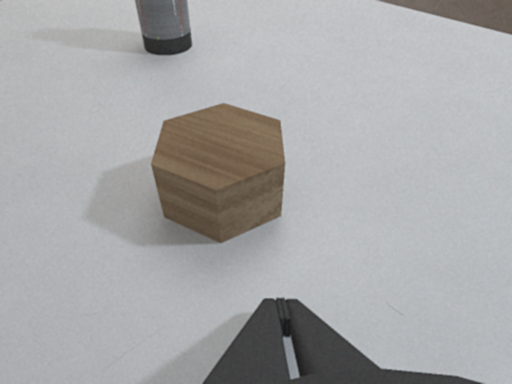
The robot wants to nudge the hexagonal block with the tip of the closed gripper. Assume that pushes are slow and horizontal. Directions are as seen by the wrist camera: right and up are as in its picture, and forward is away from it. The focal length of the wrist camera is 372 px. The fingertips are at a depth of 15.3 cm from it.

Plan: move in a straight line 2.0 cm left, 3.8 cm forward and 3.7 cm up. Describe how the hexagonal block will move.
It slides along with almost no turn.

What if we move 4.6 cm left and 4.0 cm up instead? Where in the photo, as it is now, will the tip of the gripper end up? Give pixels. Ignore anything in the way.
[167, 208]
